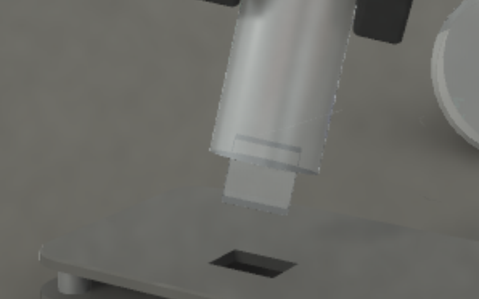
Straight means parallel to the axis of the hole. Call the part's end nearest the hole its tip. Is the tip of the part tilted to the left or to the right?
The tip is tilted to the left.
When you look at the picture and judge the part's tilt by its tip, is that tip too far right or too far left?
The tip is too far left.
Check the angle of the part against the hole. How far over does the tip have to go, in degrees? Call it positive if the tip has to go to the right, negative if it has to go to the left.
+10.7°
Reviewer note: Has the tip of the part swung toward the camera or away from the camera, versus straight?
The tip has swung 7.7° toward the camera.
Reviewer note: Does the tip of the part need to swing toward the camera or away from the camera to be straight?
The tip needs to swing 7.7° away from the camera.
